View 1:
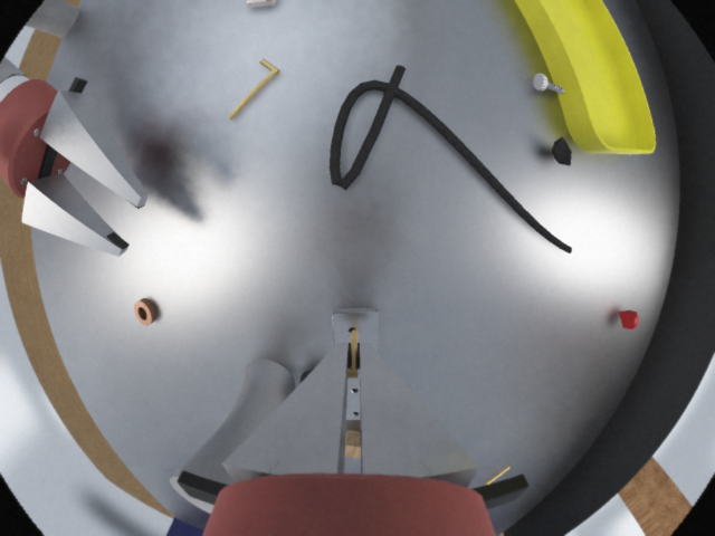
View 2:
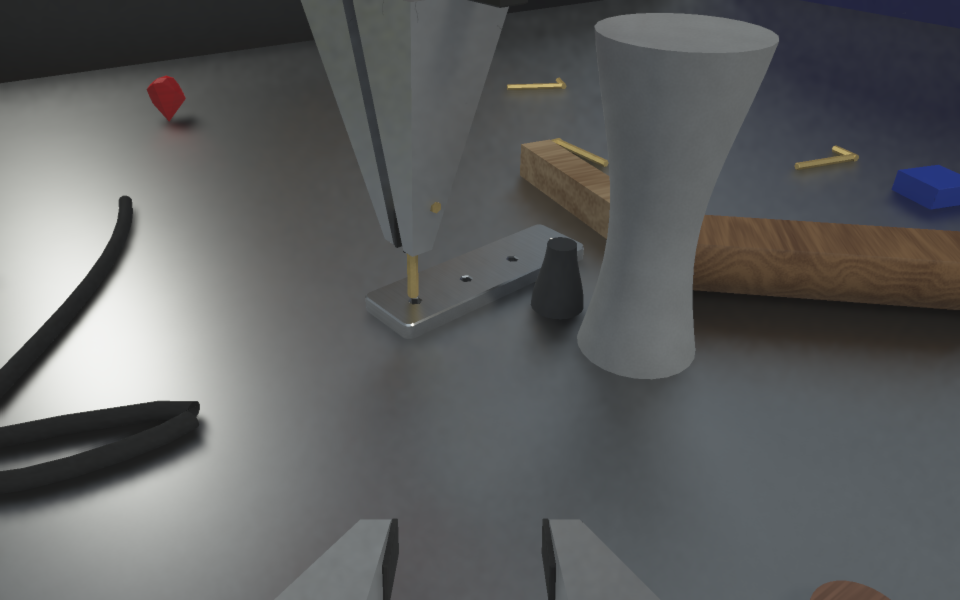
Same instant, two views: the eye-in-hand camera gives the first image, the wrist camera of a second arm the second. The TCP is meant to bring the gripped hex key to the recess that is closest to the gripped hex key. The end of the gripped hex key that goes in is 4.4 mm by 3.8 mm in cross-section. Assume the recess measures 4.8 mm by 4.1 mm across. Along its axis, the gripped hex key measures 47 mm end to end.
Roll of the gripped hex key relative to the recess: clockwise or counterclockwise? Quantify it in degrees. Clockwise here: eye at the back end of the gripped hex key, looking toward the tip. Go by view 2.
Can't tell exactly from this view: somewhere between 24 deg clockwise and 17 deg counterclockwise. I'd look again from closer, or from another side.
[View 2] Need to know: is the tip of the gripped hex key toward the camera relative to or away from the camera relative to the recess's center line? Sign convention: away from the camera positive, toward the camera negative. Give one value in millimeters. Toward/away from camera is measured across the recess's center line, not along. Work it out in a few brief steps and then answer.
View 2: tip at (413, 296), recess at (415, 300)
View 1: tip at (354, 332), recess at (352, 330)
Let g be the gap along the axis, d the offset away from view 2's camera, and s the offset to the right in view 2
s ≈ -0.8 mm
In view 2 it looks 1.9 mm out along the axis: 0.85 g + 0.53 d = 1.9
In view 1 it looks 1.7 mm across the axis (right is positive): 0.85 d - 0.53 s = 1.7
Solving: g = 1.3 mm, d = 1.5 mm
So: 1.5
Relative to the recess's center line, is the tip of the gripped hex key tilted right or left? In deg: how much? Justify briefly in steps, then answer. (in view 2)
Tip at (413, 296)
10 mm back along its center line: (412, 274)
If it were straight, that would be at (412, 274)
The difference has a component of 0.4 px right
At about 2.53 px/mm, that's 0.4 / 2.53 = 0.2 mm
Its back end leans asin(0.2 / 10) = 1° that way, so its tip points left
So: Left, 1 deg
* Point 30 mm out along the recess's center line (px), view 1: (351, 355)
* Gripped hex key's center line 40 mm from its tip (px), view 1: (353, 368)
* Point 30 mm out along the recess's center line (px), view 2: (412, 234)
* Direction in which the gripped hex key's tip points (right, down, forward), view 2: [-0.03, 0.85, 0.53]
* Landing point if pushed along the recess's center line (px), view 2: (413, 298)
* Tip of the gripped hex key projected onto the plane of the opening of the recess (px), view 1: (354, 331)
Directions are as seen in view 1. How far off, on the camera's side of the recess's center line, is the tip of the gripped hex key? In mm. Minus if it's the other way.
-0.2
